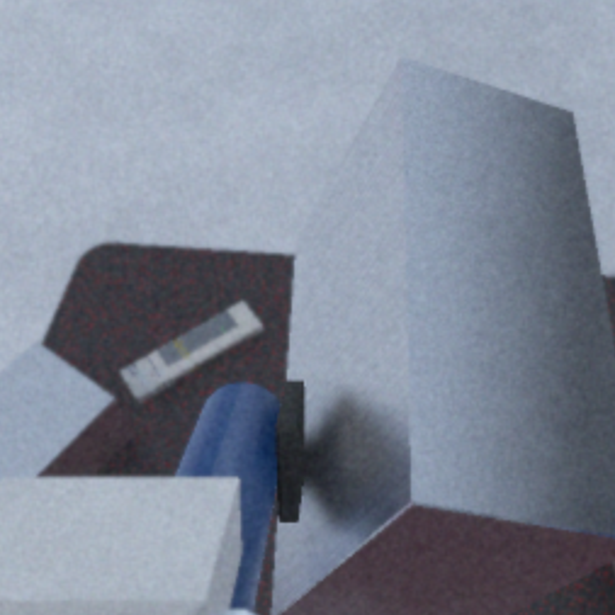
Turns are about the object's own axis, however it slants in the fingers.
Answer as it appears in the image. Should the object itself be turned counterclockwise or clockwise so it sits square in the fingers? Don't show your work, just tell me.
counterclockwise
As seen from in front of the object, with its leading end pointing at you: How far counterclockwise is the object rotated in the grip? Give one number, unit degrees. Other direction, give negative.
+22.5
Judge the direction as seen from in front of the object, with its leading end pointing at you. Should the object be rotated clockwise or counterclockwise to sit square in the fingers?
clockwise
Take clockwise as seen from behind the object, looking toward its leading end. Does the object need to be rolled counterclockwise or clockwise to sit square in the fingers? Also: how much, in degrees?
22.5 degrees counterclockwise
